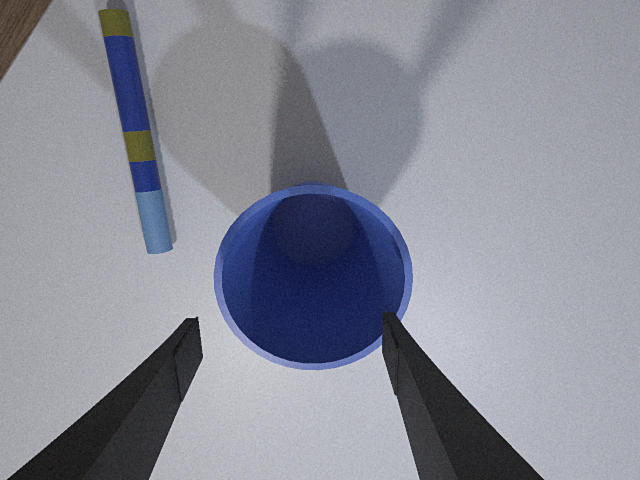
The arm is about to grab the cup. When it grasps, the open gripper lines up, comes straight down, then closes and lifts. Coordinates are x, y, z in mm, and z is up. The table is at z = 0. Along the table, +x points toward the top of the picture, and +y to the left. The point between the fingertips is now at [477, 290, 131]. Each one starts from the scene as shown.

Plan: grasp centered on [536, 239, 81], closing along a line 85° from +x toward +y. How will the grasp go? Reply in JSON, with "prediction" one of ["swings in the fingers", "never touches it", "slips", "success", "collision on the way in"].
{"prediction": "never touches it"}

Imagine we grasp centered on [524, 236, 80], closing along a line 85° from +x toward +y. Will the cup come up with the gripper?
No

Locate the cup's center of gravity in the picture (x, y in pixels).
[313, 247]

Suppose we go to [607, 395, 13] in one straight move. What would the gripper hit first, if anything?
The cup

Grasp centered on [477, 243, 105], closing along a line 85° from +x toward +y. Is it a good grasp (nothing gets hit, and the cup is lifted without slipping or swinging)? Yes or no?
No

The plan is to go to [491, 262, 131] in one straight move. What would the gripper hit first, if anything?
Nothing

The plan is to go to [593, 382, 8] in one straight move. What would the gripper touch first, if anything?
The cup

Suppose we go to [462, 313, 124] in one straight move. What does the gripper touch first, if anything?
Nothing
